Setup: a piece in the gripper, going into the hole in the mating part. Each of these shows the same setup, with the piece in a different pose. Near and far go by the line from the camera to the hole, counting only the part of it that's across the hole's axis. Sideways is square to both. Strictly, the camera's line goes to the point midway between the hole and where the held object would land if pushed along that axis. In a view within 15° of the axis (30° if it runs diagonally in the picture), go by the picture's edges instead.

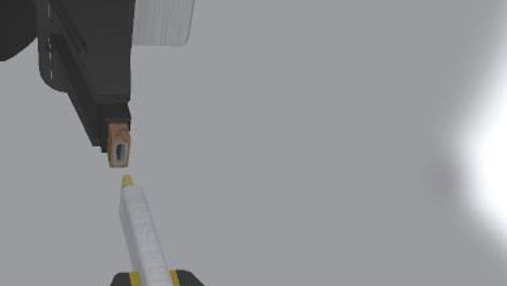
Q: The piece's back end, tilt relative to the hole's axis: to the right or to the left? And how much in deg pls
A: 3 degrees right
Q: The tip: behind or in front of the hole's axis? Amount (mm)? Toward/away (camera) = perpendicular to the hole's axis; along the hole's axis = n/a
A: 1.5 mm behind

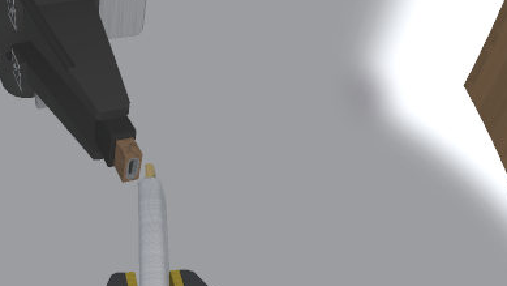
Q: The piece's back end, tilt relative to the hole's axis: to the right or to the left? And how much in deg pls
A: 20 degrees left
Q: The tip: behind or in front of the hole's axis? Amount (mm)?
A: 9.0 mm in front

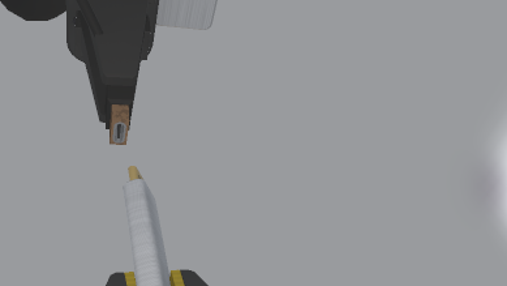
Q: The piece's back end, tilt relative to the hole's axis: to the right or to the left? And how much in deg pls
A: 5 degrees right
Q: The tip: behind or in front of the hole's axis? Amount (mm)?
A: 9.1 mm in front

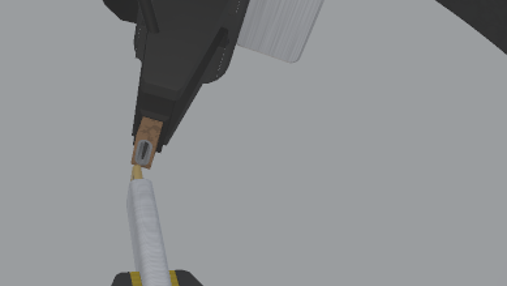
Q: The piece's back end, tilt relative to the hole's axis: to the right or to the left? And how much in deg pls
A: 21 degrees right
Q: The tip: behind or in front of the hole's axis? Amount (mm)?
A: 8.8 mm behind

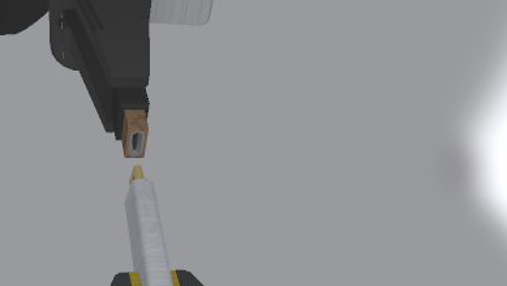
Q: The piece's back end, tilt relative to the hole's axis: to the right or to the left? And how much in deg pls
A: 0 degrees
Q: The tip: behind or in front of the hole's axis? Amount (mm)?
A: 7.5 mm behind

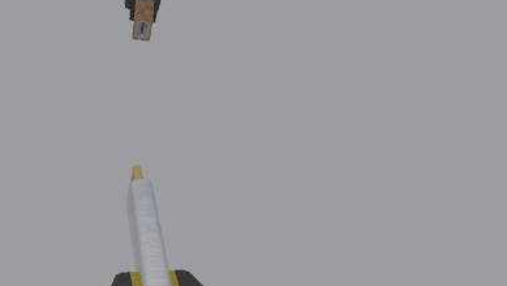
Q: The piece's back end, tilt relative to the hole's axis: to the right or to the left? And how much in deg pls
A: 11 degrees right
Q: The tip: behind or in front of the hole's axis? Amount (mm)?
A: 6.1 mm behind

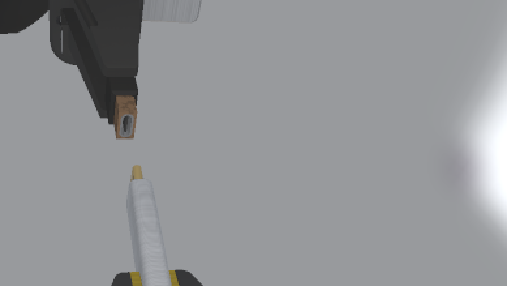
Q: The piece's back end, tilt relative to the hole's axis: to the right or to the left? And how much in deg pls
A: 0 degrees
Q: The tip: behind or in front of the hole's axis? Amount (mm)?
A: 0.0 mm

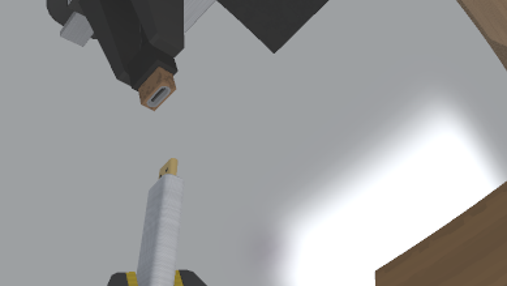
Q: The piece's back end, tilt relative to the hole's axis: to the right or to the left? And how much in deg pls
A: 14 degrees left
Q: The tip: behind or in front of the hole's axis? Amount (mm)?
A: 0.5 mm in front
